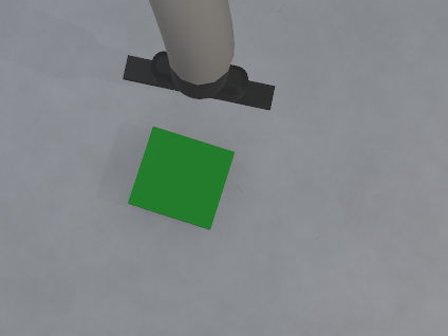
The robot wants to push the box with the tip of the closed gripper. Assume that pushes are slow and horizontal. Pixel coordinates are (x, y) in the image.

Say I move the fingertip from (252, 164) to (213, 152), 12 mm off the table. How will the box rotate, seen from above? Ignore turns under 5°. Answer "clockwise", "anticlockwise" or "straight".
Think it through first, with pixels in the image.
In the image, it goes mostly left.
The center of mass is at (181, 178).
The push's line passes above the center of mass.
Pushing left, above the center of mass, turns it counterclockwise.
Answer: anticlockwise
